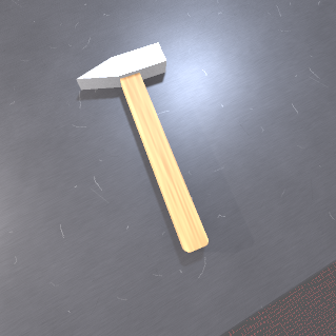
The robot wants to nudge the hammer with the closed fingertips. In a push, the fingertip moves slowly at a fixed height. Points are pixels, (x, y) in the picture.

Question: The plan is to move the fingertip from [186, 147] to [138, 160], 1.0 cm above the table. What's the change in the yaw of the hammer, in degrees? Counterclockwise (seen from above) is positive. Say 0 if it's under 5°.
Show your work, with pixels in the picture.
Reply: In the picture, it goes mostly left.
The center of mass is at [132, 76].
The push's line passes below the center of mass.
Pushing left, below the center of mass, turns it clockwise.
Answer: -20
